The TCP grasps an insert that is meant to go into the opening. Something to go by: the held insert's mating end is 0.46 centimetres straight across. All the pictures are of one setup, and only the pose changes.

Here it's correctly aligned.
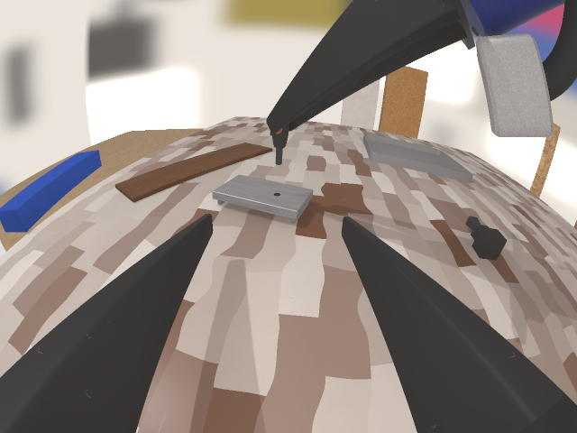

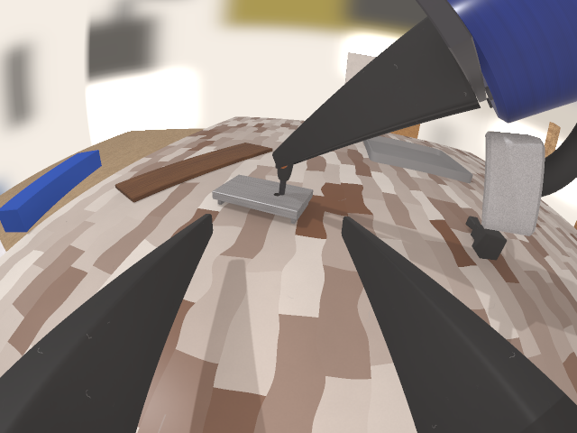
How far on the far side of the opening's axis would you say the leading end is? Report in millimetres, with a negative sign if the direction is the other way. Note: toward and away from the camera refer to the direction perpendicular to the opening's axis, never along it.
0.1
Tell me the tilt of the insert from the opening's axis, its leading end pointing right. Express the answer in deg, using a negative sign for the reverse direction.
-3.3
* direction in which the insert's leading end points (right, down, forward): [-0.12, 0.82, 0.56]

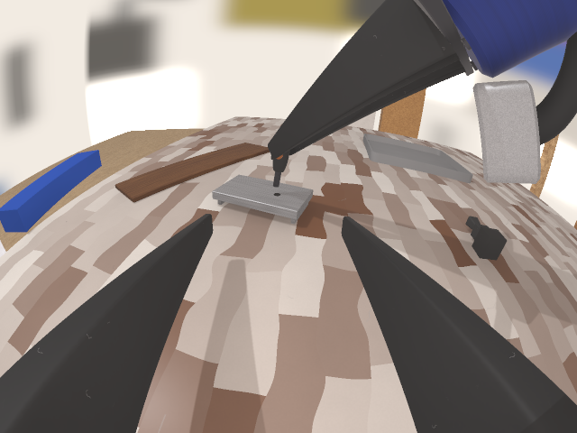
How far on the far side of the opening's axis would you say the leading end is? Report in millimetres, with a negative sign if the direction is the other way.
1.4
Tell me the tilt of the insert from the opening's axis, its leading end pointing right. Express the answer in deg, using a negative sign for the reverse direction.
-6.1
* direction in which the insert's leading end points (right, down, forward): [-0.17, 0.84, 0.52]

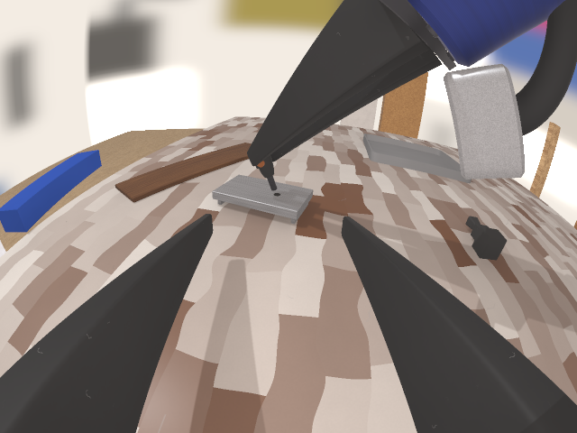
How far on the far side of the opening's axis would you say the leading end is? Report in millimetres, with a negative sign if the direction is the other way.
2.4
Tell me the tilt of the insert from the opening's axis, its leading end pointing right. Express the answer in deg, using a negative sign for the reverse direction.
19.4
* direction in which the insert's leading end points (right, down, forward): [0.27, 0.75, 0.61]

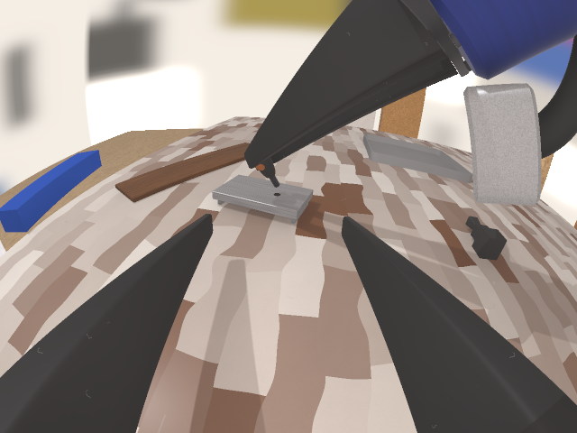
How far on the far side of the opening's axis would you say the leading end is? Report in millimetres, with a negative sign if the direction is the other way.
1.7
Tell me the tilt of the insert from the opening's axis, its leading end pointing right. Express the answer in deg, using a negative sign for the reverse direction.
23.4
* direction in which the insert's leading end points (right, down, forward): [0.33, 0.53, 0.78]

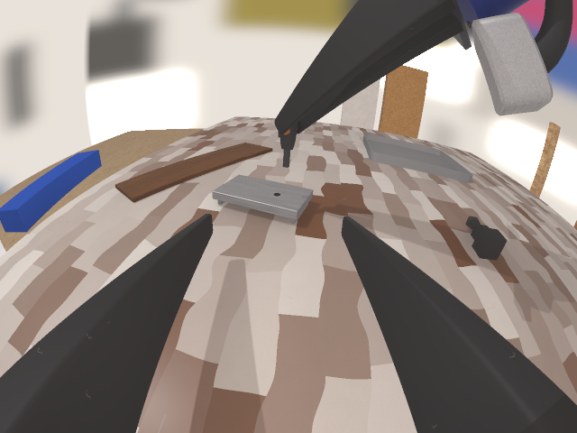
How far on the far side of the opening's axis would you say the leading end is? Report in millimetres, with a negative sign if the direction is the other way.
-3.0
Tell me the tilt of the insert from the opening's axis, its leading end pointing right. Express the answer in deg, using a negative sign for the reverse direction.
-0.2
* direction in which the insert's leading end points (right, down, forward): [-0.07, 0.92, 0.39]

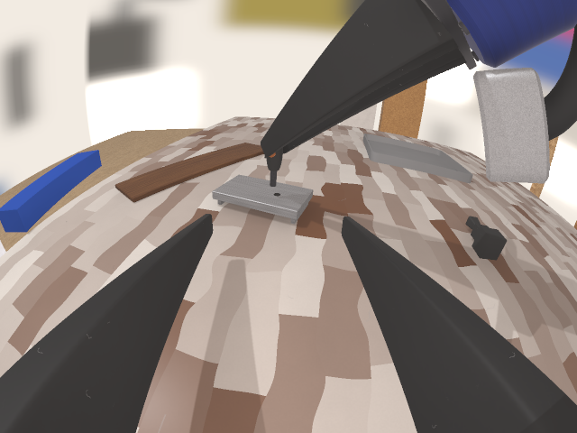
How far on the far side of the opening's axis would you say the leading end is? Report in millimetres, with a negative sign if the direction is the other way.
-4.2
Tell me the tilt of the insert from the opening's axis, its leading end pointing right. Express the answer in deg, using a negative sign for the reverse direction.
-0.5
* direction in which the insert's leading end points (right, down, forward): [-0.07, 0.85, 0.52]

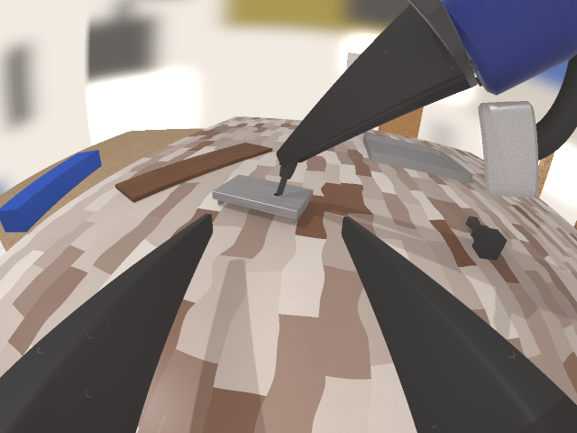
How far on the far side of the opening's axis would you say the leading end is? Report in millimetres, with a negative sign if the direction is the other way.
-3.6
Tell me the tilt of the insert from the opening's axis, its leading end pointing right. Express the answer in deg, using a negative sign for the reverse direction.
-15.0
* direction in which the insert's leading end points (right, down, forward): [-0.31, 0.92, 0.24]
